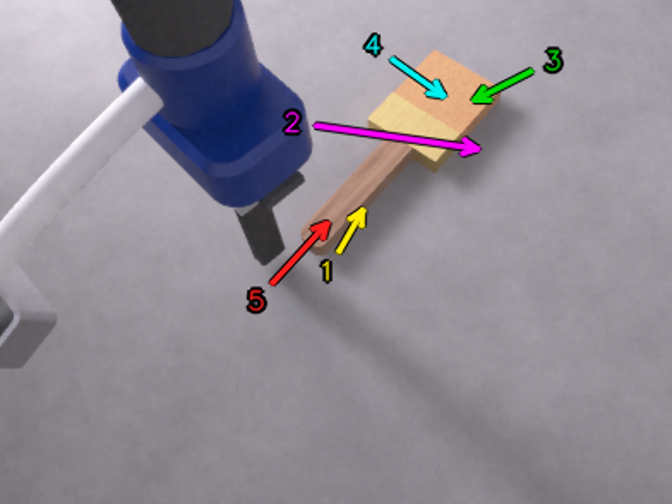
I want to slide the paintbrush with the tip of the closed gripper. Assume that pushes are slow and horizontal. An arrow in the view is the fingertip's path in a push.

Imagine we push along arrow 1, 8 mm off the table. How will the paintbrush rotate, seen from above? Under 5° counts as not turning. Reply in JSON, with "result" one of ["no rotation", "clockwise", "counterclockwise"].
{"result": "no rotation"}
